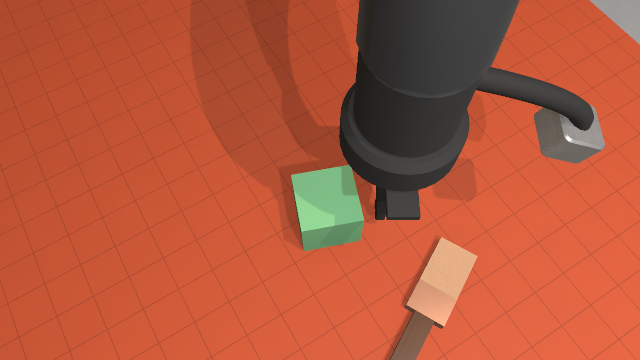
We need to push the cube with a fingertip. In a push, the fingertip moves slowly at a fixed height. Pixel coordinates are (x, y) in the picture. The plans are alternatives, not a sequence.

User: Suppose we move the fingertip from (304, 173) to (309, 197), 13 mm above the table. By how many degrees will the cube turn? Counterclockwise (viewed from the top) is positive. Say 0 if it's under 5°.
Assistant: 13

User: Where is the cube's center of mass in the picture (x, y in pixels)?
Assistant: (326, 208)

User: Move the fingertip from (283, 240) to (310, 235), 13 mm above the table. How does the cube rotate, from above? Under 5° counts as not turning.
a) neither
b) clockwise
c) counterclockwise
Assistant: c

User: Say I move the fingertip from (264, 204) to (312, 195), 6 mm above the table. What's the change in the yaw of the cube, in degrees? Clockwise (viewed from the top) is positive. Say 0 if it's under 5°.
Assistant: 24

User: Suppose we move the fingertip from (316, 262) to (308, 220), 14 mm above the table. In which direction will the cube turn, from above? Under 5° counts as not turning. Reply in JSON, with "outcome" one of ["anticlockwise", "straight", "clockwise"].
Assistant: {"outcome": "clockwise"}

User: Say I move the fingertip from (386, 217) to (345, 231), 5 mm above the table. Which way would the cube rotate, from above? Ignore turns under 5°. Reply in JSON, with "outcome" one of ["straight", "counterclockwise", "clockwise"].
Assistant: {"outcome": "clockwise"}

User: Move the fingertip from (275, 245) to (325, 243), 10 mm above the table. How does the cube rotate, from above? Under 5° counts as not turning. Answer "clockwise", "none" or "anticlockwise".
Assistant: anticlockwise

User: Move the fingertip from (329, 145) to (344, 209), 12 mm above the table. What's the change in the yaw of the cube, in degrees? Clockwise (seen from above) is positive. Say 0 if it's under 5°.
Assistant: 38

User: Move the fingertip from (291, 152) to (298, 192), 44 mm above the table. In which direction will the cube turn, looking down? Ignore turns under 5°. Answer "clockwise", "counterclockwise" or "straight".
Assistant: counterclockwise

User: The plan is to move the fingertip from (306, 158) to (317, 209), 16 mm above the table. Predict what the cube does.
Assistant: It slides, and turns counterclockwise by about 15° (seen from above).

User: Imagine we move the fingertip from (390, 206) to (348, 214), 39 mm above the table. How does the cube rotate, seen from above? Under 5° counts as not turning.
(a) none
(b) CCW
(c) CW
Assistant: c

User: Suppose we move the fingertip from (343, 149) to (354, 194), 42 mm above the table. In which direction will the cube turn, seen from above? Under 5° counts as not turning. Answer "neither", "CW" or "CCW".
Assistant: CW
